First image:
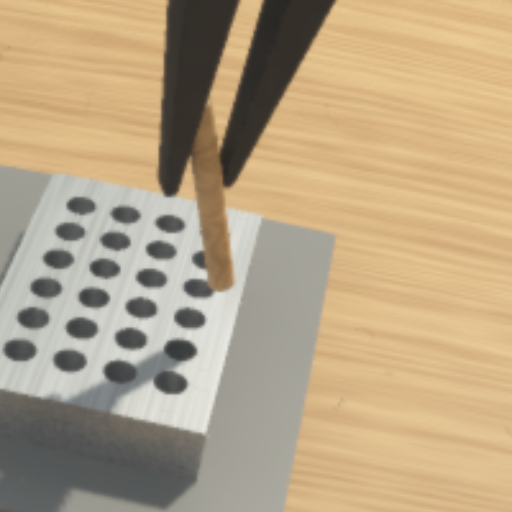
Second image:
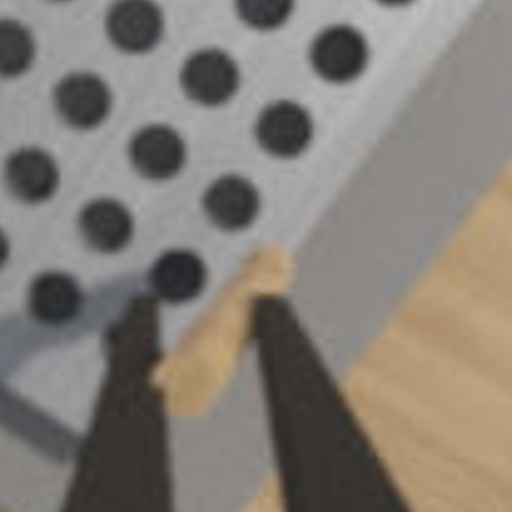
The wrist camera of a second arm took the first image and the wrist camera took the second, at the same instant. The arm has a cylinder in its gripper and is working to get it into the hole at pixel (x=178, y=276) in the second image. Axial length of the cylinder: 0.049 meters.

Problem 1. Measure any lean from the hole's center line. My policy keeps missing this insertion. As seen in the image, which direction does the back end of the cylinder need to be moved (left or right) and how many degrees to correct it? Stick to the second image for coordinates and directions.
Right, 14 degrees
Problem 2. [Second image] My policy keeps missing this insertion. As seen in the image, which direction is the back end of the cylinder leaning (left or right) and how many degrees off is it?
Left, 14 degrees
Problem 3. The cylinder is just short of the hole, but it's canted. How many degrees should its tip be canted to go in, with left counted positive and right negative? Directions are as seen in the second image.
+14°
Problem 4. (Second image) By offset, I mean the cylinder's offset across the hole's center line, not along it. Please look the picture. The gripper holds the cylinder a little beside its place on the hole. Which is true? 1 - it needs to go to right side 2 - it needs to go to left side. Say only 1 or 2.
2
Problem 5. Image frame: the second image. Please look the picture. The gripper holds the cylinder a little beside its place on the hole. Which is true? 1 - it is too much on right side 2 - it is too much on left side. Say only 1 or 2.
1
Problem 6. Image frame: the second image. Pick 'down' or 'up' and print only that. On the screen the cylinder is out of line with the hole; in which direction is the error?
up
